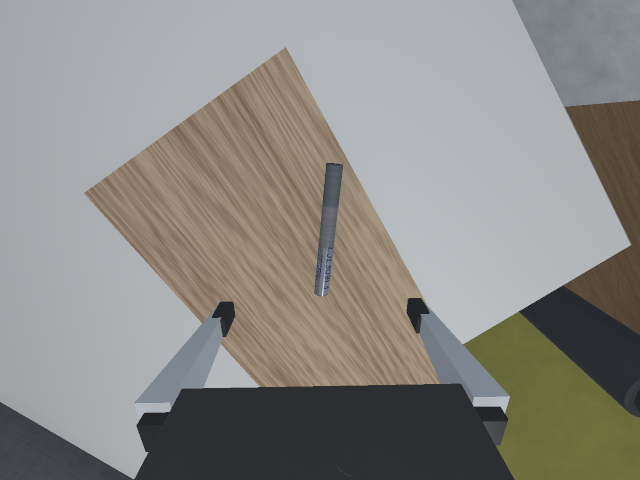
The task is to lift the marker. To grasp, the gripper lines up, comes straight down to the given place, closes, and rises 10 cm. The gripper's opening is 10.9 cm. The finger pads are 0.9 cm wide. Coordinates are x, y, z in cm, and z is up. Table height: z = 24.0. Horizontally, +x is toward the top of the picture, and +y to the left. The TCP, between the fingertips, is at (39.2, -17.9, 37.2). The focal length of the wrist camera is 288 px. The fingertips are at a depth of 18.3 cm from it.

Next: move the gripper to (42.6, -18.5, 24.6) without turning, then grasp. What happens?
It's held firmly, and lifts cleanly.

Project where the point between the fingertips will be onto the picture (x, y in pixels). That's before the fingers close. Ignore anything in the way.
(325, 205)

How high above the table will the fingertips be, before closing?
0.6 cm
